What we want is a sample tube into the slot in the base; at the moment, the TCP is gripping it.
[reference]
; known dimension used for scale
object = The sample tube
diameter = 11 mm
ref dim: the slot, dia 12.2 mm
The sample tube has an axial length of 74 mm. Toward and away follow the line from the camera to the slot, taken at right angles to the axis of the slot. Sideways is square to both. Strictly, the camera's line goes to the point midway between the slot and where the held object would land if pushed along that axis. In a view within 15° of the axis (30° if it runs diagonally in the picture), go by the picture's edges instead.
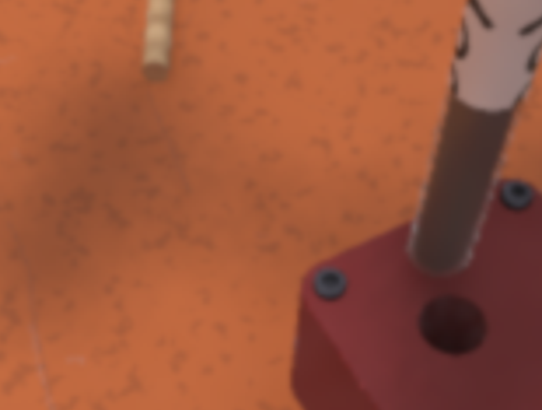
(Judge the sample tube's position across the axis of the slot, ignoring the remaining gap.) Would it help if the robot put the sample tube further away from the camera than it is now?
No
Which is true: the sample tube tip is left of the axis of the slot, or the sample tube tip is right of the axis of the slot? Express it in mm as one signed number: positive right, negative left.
-6.9
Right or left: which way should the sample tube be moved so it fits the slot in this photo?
right
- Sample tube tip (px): (438,254)
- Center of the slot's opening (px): (452,324)
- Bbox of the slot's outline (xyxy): [417, 295, 487, 355]
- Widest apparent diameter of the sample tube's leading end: 56 px
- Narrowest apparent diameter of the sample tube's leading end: 45 px
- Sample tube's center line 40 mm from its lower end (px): (495,60)
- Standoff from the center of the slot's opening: 2.1 mm
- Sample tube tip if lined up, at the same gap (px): (455,318)
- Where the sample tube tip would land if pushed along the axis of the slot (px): (435,261)
